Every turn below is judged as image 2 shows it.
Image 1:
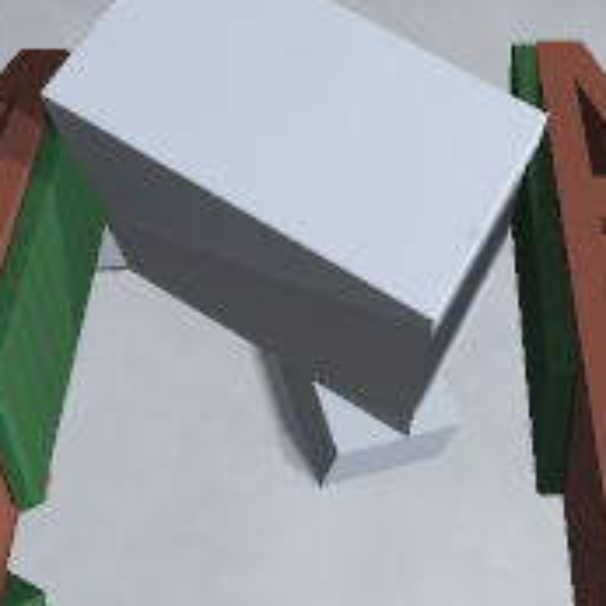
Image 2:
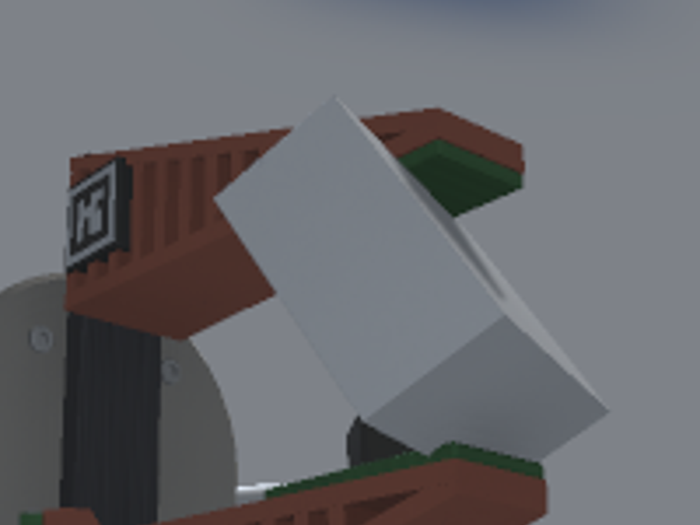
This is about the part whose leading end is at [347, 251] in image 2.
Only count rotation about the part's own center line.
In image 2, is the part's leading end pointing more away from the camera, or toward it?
Toward
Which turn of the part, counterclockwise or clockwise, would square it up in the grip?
Clockwise
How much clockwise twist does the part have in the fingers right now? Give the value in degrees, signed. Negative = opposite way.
-30
